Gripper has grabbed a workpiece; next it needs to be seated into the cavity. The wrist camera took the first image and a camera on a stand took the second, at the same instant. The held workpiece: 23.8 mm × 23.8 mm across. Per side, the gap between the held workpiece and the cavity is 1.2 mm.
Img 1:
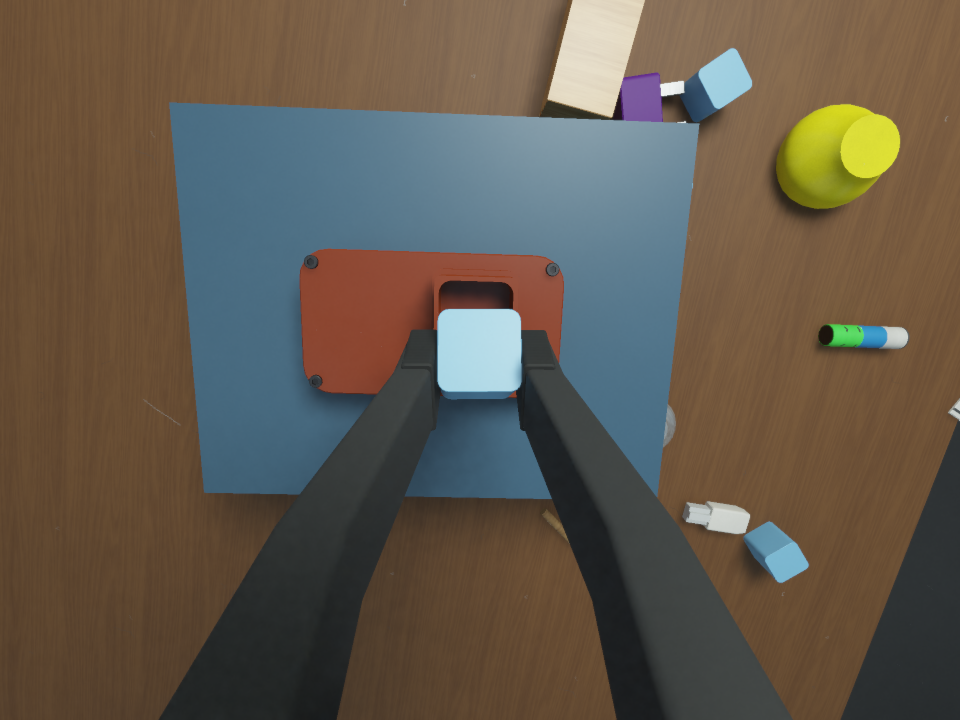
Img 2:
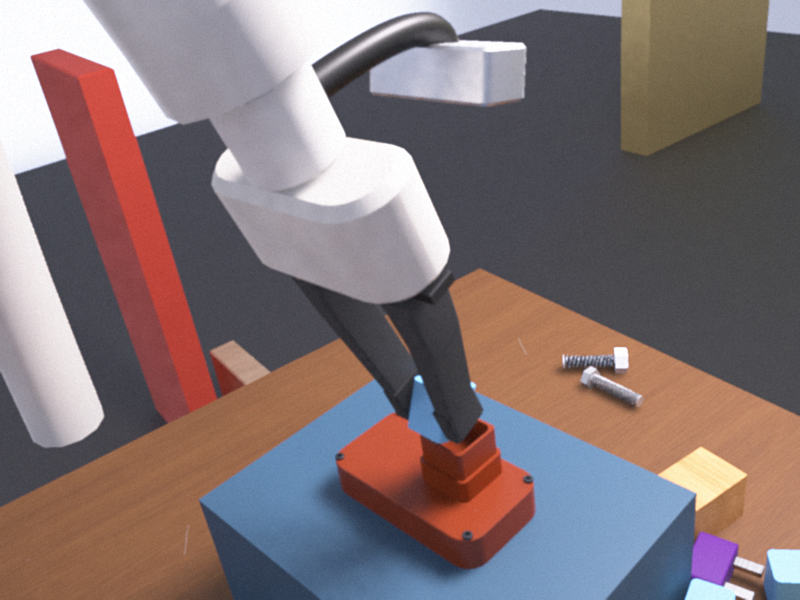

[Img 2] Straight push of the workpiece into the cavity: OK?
Not yet. Swing the workpiece's rear end 15 degrees left and 14 degrees toward the camera, pivoting on its leading end. Shift the workpiece 9.9 mm right and 10.1 mm away from the camera. Then guide it straight in.
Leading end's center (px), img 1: (476, 363)
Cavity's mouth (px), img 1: (475, 318)
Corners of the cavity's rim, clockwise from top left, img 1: (438, 280), (514, 282), (510, 356), (437, 354)
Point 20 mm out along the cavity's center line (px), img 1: (476, 326)
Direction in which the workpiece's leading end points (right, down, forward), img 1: [-0.04, 0.16, 0.99]
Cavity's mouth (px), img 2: (456, 430)
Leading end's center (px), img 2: (437, 429)
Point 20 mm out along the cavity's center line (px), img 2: (453, 400)
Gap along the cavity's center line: 10.5 mm
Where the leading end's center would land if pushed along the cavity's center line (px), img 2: (439, 445)
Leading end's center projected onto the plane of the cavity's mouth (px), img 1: (476, 357)
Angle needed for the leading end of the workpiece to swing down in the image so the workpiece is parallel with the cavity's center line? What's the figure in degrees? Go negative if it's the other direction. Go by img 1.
-21
